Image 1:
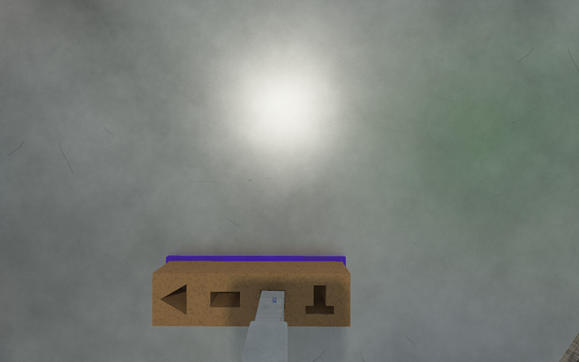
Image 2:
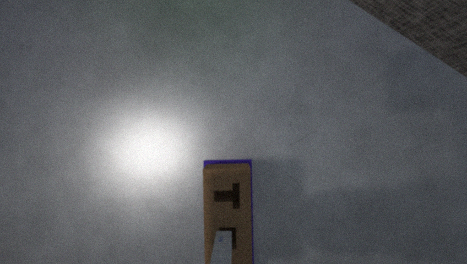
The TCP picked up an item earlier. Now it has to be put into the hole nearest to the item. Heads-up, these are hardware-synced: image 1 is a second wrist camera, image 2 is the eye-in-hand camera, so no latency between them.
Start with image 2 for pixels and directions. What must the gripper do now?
Shift the item 3.1 mm right. Then guide it straight in.
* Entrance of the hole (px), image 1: [272, 299]
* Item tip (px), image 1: [272, 299]
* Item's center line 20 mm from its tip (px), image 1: [271, 312]
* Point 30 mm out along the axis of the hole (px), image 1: [270, 321]
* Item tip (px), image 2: [224, 241]
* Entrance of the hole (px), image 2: [227, 238]
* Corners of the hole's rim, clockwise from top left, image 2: [219, 228], [235, 227], [236, 249], [219, 249]
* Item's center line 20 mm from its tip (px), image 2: [222, 253]
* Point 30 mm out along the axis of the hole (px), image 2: [226, 257]
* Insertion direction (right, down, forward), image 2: [0.00, 0.00, 1.00]
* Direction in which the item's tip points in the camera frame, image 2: [0.01, 0.00, 1.00]
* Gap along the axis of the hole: 5.4 mm
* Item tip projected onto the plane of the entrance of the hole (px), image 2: [224, 238]
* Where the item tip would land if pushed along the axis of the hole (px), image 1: [273, 295]
